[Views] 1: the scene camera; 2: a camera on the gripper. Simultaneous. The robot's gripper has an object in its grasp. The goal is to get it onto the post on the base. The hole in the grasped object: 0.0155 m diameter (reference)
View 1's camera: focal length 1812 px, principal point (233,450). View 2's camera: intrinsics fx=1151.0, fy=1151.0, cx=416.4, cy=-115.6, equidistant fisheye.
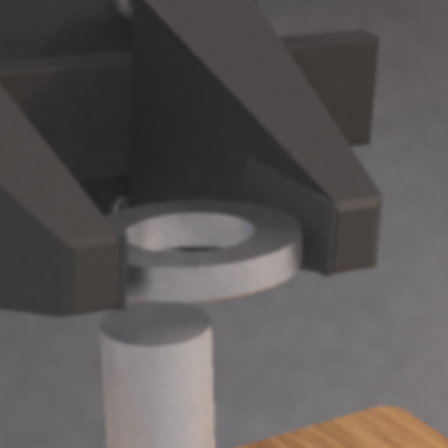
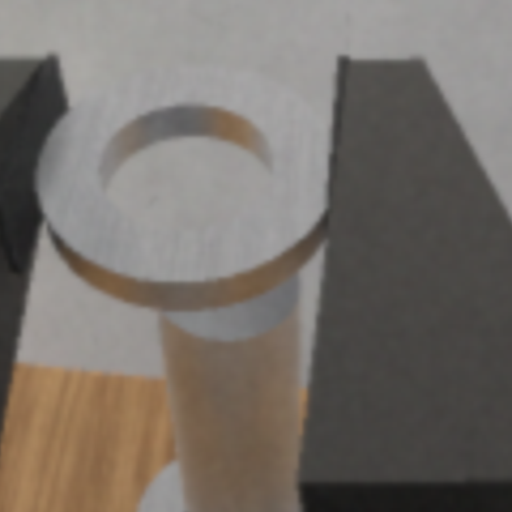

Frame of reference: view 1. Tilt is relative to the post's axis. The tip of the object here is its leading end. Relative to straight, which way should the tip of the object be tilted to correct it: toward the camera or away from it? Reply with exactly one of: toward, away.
away
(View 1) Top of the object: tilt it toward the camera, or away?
Toward
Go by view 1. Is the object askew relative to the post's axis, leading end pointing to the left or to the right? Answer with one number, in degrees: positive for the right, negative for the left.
1
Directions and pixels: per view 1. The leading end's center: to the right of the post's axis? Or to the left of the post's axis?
Right
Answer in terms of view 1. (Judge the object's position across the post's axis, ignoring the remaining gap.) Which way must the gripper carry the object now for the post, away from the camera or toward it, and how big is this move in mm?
Away from the camera, 1.3 mm.
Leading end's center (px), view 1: (191,265)
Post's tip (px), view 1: (155,322)
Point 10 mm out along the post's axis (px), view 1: (151,246)
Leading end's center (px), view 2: (190,196)
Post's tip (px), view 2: (227,283)
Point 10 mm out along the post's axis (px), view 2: (223,207)
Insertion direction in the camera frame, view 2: [-0.07, 0.88, 0.47]
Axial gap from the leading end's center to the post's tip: 7.9 mm
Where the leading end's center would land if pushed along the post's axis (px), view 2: (194,255)
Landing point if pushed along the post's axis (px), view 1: (193,325)
